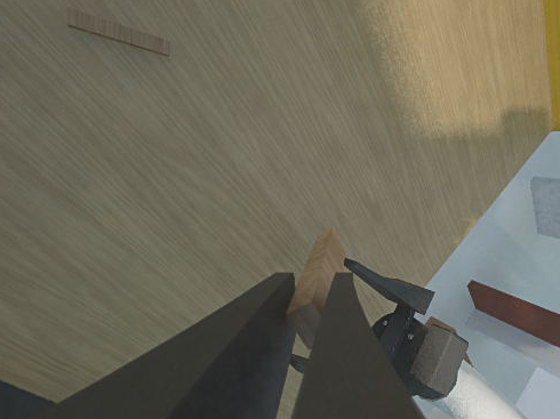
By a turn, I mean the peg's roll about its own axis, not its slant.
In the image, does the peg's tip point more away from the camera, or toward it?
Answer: away

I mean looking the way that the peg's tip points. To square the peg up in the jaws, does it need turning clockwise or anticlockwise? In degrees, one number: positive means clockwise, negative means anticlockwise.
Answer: 28

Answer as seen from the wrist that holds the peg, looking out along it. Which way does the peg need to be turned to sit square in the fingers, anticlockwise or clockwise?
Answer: clockwise

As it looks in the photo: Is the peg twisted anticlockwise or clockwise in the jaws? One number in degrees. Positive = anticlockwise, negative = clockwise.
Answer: 28
